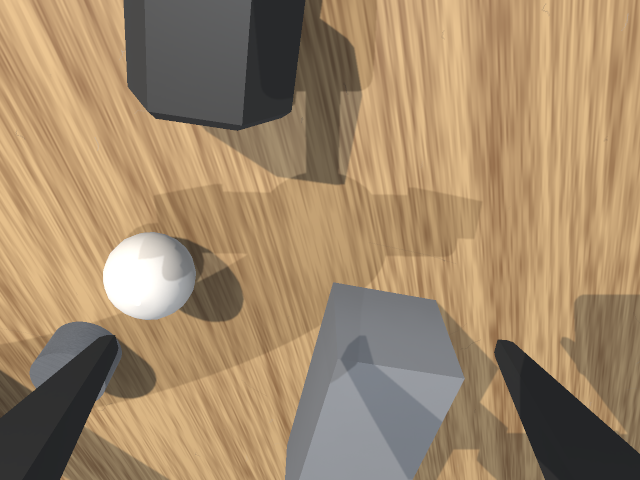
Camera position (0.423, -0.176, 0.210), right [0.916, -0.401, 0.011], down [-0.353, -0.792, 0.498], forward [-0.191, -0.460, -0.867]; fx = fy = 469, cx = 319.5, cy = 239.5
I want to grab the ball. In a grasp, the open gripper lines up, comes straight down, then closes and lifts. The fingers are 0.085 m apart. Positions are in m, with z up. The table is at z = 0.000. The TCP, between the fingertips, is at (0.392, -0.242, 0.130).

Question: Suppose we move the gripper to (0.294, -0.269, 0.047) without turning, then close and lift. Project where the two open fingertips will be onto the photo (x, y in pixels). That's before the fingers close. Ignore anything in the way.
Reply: (39, 322) and (231, 325)

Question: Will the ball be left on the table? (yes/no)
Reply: yes
